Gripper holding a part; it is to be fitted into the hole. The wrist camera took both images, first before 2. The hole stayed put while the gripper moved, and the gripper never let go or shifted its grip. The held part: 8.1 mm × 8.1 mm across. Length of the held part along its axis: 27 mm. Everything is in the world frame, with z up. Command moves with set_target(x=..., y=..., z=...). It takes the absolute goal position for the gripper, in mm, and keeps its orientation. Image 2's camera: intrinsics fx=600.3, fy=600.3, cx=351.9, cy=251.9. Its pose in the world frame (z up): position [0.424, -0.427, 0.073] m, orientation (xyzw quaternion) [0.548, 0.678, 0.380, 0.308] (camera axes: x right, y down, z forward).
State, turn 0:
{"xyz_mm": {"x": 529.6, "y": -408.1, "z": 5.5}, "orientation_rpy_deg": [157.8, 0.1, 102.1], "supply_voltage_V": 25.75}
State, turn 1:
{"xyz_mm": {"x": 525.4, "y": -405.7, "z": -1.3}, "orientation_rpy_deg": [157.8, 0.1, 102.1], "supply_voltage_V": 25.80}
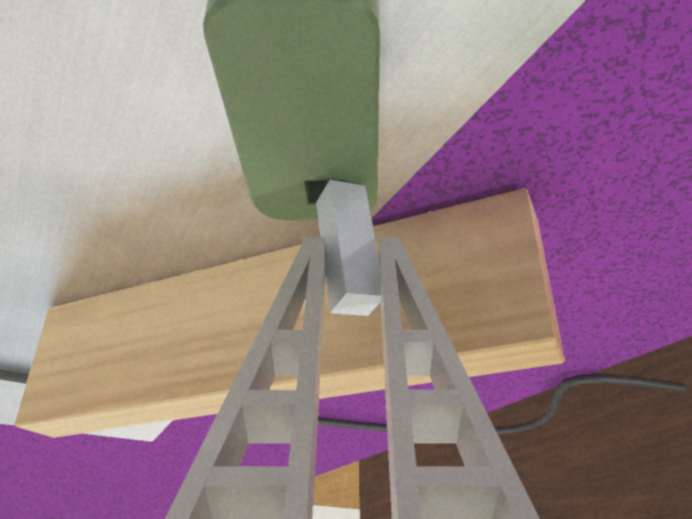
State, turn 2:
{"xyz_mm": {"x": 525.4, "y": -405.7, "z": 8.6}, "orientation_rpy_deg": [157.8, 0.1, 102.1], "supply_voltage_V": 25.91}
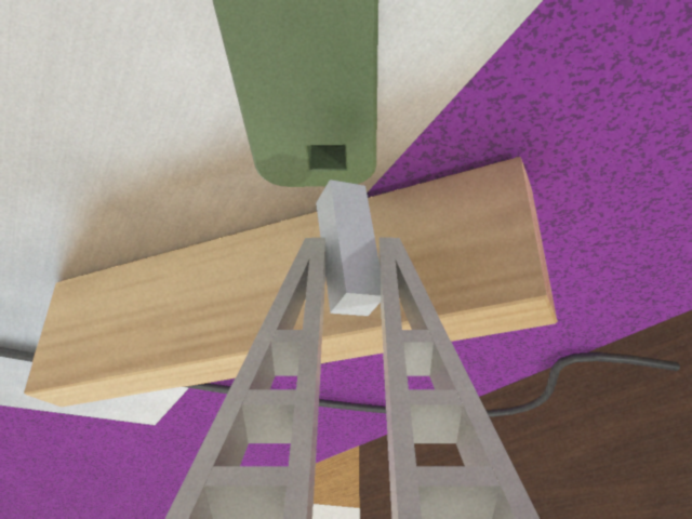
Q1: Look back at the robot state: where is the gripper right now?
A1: {"x": 525.4, "y": -405.7, "z": 8.6}
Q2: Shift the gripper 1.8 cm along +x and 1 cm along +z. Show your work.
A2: Now at {"x": 525.4, "y": -405.7, "z": 8.6}
Move by {"x": 18.0, "y": 0.0, "z": 10.0}
x: 525.4 + 18.0 = 543.4
y: -405.7 + 0.0 = -405.7
z: 8.6 + 10.0 = 18.6
=> set_target(x=543.4, y=-405.7, z=18.6)
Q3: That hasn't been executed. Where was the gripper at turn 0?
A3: {"x": 529.6, "y": -408.1, "z": 5.5}
